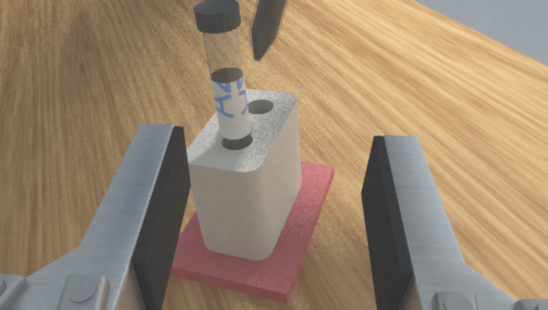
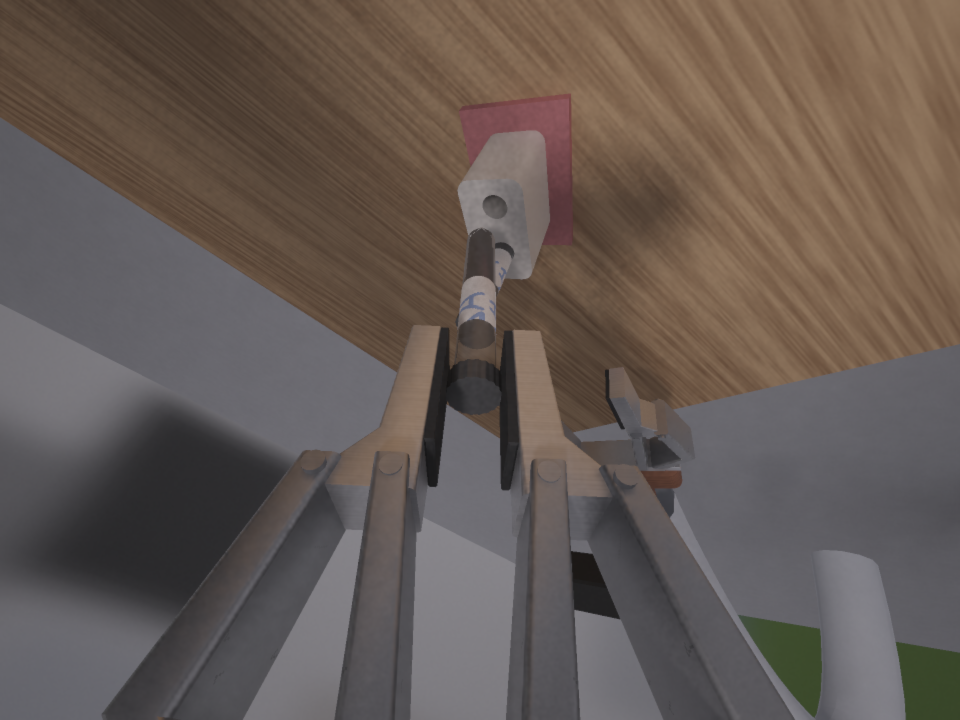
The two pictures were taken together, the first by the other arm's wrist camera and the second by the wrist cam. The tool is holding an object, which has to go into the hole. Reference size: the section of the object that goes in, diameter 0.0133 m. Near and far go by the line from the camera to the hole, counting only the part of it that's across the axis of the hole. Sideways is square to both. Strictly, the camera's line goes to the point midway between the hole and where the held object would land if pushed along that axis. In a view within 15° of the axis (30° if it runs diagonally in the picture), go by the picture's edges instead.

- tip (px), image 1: (256, 60)
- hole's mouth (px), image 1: (259, 106)
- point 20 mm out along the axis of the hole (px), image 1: (255, 69)
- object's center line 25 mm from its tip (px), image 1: (270, 8)
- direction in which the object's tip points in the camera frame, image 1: [-0.26, 0.78, 0.57]
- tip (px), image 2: (481, 230)
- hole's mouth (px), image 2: (494, 207)
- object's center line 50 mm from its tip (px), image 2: (478, 284)
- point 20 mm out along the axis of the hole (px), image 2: (483, 228)
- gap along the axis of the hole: 23.9 mm
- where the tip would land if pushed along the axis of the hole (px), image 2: (494, 204)
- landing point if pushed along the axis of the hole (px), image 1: (261, 105)
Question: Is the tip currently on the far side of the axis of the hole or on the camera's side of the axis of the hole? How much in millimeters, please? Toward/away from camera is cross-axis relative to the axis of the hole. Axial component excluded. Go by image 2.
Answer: camera's side, 1.6 mm
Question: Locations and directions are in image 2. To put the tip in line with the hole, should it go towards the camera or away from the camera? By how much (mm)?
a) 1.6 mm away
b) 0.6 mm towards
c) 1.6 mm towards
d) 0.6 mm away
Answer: a
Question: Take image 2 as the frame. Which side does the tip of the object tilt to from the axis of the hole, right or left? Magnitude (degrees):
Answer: left, 10.3 degrees
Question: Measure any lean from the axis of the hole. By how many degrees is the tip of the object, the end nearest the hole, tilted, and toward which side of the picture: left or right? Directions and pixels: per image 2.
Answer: 10.3° to the left
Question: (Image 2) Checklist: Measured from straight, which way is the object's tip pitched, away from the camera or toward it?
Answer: The tip is pitched 16.7° away from the camera.
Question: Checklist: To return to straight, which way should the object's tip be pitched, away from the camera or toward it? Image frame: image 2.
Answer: The tip should be pitched 16.7° toward the camera.
